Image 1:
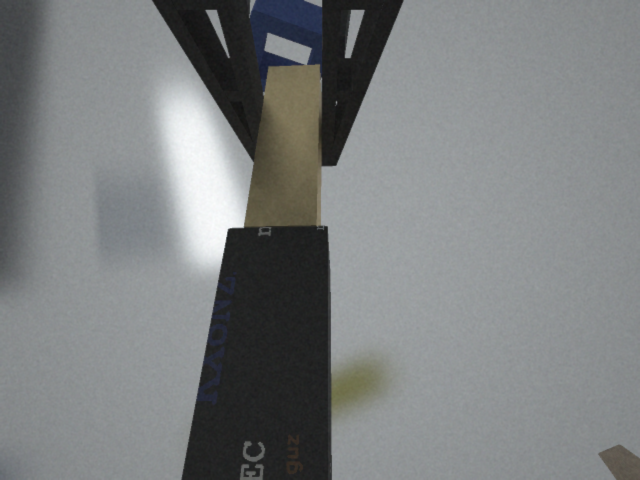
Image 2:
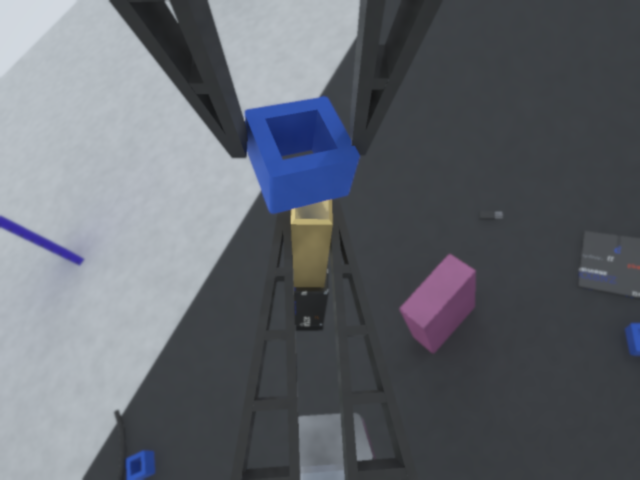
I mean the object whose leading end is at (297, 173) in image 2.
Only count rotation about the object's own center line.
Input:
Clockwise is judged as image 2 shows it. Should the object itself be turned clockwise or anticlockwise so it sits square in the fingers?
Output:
clockwise
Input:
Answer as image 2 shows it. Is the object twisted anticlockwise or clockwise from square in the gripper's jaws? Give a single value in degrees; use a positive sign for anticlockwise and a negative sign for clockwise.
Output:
20
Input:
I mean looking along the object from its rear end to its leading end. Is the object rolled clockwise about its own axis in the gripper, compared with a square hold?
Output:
no
